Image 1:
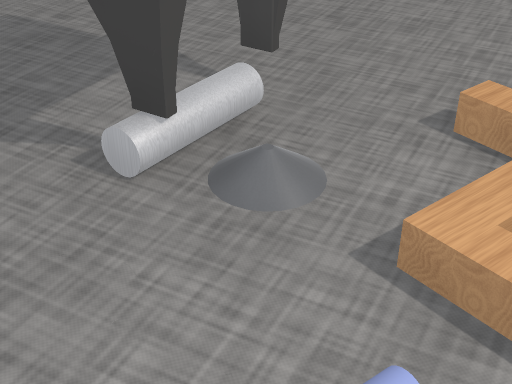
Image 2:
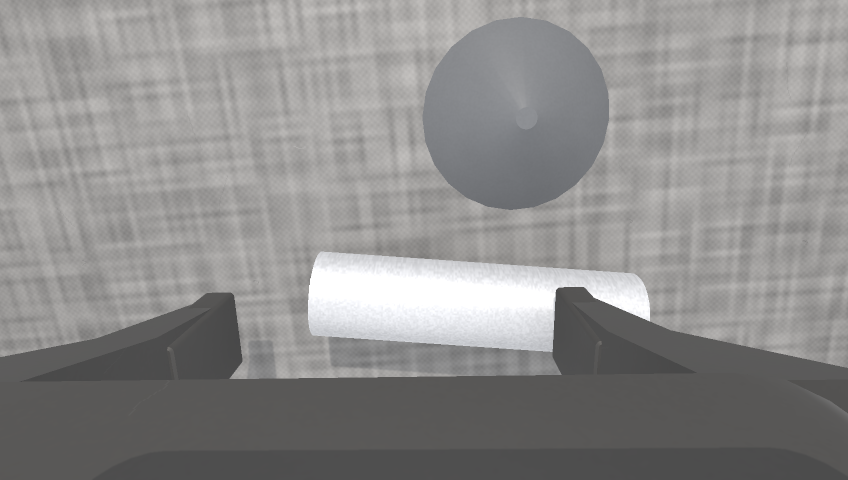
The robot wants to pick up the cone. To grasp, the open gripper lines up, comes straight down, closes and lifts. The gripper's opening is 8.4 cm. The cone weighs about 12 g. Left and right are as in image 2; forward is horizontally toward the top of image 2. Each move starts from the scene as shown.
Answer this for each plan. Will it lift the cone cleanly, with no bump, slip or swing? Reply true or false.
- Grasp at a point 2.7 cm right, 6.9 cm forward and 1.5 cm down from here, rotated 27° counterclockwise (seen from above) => false
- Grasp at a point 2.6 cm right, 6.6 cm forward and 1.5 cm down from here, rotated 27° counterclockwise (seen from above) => false
